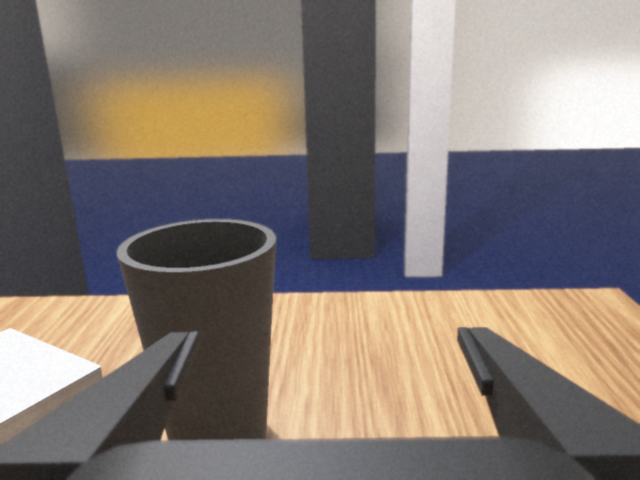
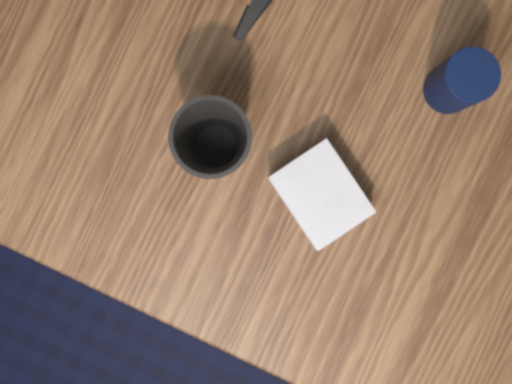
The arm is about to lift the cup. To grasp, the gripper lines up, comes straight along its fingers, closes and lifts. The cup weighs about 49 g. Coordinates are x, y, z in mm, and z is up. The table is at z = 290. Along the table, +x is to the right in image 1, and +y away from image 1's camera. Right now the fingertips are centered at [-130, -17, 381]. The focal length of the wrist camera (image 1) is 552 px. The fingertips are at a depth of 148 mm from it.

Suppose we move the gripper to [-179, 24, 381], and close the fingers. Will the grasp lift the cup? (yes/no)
no

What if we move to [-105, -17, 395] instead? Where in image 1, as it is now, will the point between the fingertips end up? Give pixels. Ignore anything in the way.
[424, 285]
